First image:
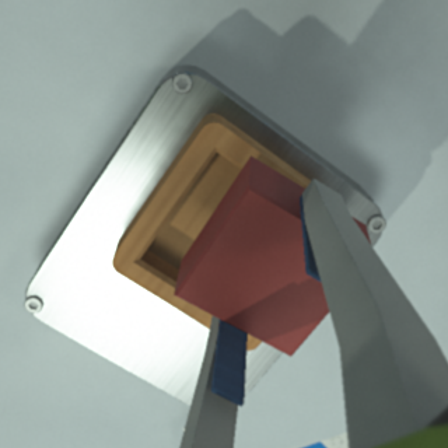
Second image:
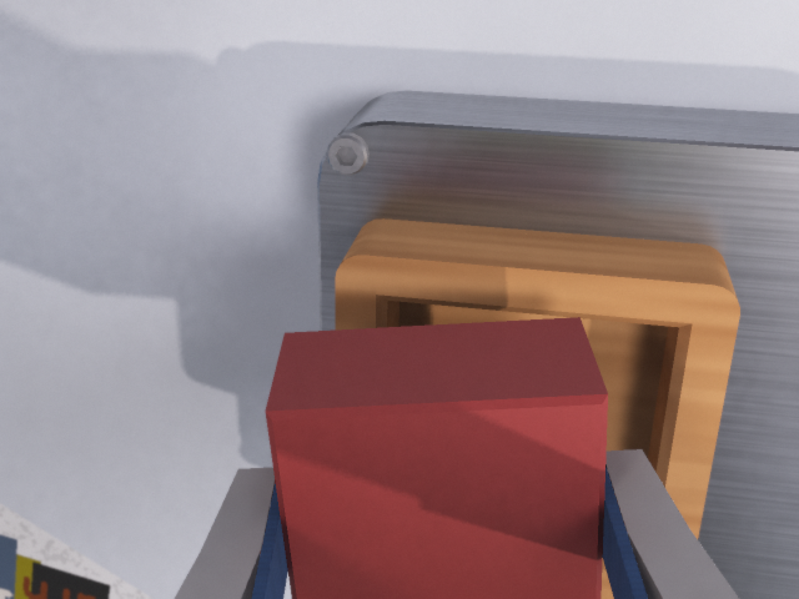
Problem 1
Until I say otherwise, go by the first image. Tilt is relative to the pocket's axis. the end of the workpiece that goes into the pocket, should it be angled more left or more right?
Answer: left
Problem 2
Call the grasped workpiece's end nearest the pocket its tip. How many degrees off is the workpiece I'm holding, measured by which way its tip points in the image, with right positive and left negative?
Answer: 7°
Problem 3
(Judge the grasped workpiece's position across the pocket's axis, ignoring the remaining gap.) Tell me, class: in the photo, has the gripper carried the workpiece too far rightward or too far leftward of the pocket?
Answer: It has carried it too far rightward.
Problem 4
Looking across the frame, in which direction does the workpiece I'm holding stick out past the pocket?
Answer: To the right.
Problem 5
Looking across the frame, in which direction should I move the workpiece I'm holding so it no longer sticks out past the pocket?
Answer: To the left.
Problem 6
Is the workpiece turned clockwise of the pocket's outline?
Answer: No.
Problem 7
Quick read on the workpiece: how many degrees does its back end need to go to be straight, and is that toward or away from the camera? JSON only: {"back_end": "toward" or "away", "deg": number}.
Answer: {"back_end": "toward", "deg": 6}
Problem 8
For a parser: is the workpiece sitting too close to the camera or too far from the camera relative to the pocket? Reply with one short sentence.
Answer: It is too close to the camera.
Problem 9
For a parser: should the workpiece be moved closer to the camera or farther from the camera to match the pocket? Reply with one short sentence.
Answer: It should be moved farther from the camera.
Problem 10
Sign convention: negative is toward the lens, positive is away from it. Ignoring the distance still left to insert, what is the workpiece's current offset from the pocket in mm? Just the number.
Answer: -3.4
